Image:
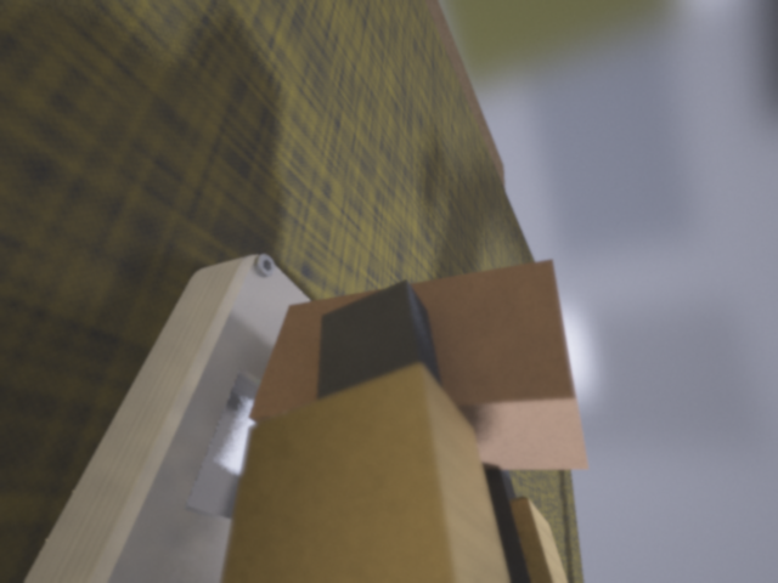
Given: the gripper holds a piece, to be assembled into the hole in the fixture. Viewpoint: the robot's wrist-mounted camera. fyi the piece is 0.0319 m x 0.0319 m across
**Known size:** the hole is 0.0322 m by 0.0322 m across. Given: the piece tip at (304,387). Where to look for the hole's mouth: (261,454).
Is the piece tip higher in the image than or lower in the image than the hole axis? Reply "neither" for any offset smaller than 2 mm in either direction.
Higher
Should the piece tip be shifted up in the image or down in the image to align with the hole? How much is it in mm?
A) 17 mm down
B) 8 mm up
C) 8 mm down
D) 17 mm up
A
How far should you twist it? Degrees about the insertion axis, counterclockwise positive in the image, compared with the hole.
+3
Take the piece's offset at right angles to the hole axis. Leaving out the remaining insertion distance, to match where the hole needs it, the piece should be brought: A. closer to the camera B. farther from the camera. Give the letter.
A
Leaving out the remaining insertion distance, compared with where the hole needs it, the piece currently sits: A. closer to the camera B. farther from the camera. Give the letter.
B
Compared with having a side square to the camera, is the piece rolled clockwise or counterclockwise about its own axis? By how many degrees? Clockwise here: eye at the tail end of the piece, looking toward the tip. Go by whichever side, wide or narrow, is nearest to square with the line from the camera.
Clockwise, 31 deg
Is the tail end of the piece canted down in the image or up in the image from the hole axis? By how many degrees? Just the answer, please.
Up, 1 deg
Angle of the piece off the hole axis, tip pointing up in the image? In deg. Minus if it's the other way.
-1
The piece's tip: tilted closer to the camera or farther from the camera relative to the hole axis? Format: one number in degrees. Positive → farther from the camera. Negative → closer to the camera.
-5
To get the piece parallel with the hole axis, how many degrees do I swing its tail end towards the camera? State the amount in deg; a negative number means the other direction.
5
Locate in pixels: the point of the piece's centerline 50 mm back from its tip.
(491,371)
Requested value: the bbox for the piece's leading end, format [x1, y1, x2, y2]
[247, 304, 343, 469]
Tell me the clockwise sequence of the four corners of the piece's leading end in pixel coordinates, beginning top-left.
(289,304), (343,366), (319,469), (247,417)
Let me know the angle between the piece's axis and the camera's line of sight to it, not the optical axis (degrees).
56 deg
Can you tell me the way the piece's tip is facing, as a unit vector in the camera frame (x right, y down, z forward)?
[-0.92, 0.16, 0.37]
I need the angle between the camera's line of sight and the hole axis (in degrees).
46 deg
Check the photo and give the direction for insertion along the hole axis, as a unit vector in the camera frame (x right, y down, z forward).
[-0.88, 0.16, 0.45]
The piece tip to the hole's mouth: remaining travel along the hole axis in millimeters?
12 mm
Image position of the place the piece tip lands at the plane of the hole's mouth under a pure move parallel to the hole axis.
(270,390)
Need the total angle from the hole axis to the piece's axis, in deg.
5 deg
